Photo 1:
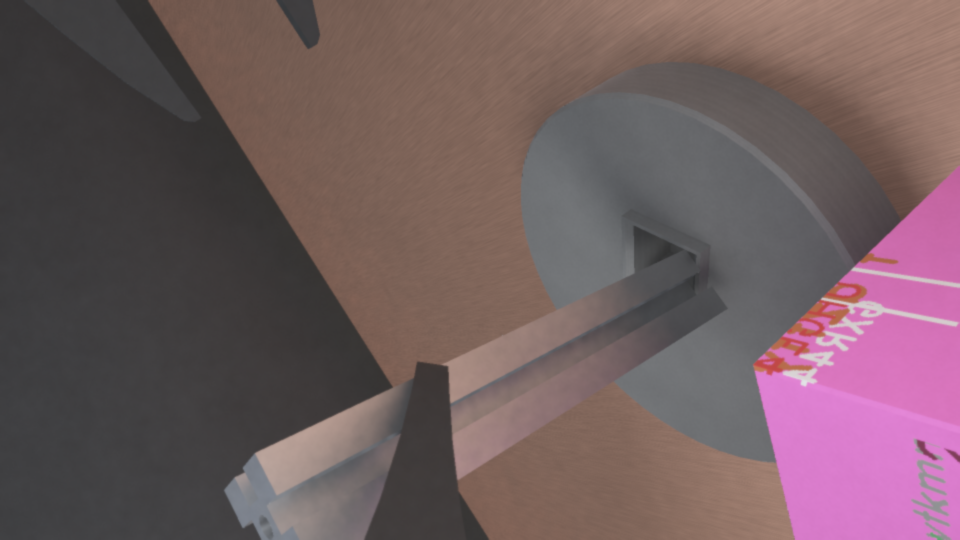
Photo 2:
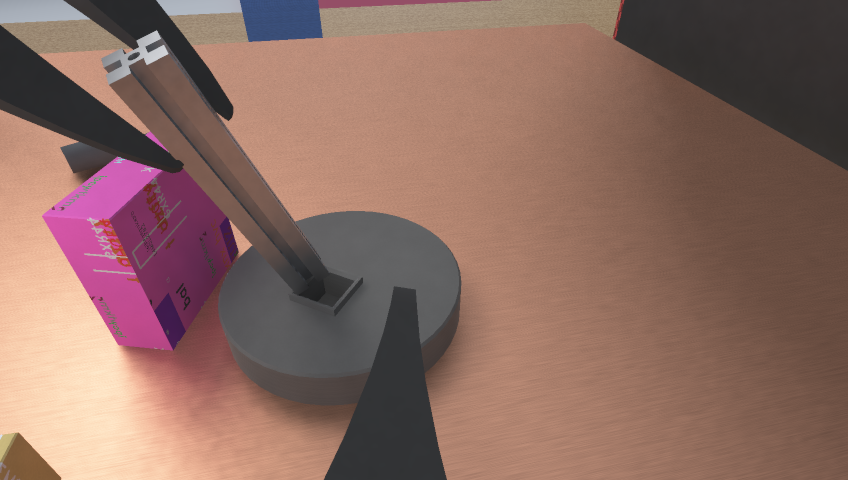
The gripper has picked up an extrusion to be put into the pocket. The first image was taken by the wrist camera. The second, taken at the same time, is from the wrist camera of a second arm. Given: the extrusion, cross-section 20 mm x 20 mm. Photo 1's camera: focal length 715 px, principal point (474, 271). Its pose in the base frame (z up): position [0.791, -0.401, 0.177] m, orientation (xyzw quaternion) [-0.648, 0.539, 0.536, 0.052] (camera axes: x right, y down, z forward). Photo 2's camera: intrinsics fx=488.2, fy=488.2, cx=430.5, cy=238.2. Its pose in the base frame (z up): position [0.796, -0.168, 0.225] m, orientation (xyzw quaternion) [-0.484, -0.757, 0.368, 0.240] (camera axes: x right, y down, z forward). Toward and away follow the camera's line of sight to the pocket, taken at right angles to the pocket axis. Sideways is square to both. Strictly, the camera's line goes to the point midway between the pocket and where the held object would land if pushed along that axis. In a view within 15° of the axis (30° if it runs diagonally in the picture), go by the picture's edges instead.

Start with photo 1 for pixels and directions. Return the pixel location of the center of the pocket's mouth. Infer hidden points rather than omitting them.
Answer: (658, 270)
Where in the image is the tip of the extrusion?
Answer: (681, 295)
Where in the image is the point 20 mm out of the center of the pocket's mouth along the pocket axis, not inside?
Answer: (614, 305)
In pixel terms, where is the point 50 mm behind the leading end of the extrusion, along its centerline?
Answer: (576, 354)
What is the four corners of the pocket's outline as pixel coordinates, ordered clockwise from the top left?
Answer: (629, 228), (690, 257), (687, 313), (630, 282)
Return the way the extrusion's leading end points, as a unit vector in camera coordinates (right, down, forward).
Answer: [0.70, -0.26, 0.67]
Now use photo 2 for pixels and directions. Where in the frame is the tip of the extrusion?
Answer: (307, 272)
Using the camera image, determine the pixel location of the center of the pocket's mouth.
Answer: (326, 285)
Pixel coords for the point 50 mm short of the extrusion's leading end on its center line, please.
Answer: (261, 215)
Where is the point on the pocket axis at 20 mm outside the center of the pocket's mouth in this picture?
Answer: (321, 256)
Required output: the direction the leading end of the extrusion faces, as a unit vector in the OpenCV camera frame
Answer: [0.22, 0.57, 0.79]
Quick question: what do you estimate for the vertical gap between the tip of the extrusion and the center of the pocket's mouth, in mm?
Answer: 5 mm
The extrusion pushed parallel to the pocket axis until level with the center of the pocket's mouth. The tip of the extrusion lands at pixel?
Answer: (308, 278)
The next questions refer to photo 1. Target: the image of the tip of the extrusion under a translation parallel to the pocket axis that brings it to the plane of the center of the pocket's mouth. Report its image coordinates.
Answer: (691, 287)
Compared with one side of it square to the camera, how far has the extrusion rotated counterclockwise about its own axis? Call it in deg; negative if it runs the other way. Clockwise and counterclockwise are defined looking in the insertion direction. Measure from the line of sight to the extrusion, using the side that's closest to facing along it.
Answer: 5
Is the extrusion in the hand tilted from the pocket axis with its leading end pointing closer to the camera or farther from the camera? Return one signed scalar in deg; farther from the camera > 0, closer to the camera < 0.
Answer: 19
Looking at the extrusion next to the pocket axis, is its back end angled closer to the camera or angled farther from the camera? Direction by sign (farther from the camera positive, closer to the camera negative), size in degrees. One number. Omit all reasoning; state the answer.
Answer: -19
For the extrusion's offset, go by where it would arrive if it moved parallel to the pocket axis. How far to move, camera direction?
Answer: 6 mm away from the camera.
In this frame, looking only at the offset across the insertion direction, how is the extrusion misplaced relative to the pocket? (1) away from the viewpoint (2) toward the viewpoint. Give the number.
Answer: 2
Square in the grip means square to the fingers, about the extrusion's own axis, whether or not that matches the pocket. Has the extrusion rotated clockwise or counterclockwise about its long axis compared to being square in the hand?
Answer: clockwise
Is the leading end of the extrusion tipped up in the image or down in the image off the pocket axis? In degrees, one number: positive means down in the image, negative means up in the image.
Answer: 7
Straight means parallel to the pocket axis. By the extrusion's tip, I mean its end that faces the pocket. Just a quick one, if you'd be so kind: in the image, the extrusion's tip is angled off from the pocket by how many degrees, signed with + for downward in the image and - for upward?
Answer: +7°
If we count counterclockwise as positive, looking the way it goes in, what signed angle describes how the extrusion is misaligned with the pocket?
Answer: -35°
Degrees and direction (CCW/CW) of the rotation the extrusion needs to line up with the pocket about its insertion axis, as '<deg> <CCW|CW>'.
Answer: 35 CCW
